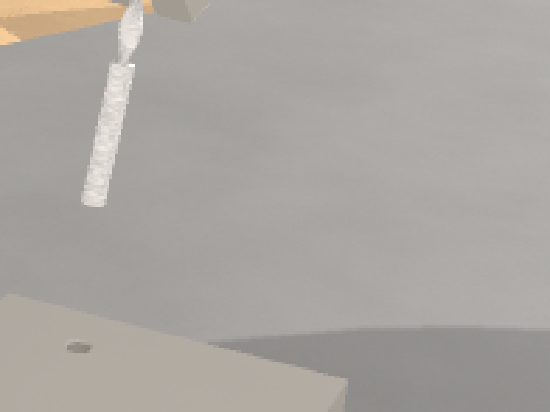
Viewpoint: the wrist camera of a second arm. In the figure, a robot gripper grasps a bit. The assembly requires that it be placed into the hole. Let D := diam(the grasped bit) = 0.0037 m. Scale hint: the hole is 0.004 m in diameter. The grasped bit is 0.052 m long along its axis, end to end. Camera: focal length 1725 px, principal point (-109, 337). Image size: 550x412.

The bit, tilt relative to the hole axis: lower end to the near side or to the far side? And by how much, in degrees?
6° to the near side

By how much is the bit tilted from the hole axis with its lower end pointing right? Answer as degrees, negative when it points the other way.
-8

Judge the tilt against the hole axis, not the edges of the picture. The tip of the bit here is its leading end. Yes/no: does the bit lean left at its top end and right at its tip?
no
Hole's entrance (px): (78, 346)
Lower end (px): (92, 205)
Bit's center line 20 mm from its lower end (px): (119, 82)
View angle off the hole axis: 61°
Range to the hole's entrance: 28.5 cm
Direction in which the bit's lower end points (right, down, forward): [-0.16, 0.90, 0.40]
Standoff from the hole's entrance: 25 mm
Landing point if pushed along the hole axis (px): (82, 346)
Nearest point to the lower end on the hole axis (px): (88, 205)
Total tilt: 10°
